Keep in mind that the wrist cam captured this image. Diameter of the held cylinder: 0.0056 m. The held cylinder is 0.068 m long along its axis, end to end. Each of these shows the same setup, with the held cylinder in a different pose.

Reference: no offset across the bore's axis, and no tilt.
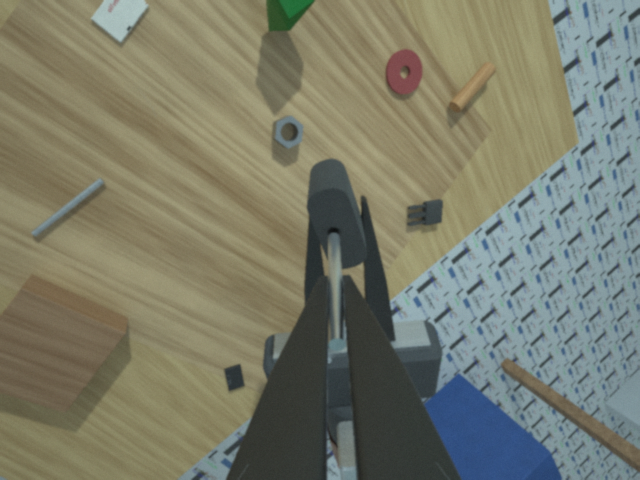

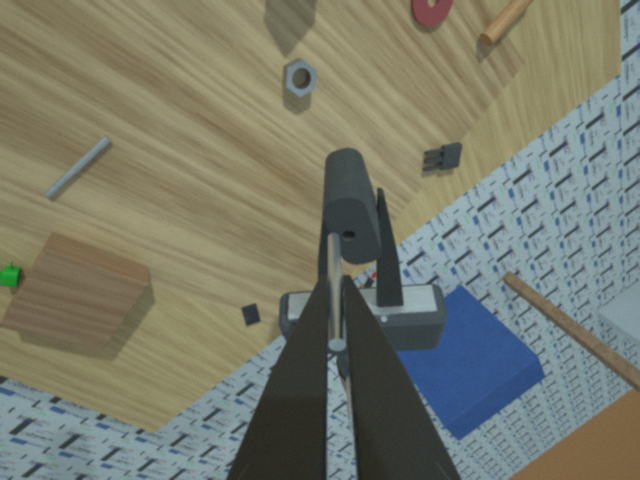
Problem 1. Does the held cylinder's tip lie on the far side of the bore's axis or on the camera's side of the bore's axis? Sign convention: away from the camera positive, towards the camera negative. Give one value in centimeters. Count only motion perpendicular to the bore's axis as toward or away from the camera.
-0.19
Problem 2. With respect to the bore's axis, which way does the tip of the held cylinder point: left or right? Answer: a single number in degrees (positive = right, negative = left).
-2.0
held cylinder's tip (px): (333, 238)
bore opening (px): (348, 235)
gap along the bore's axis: 0.36 cm
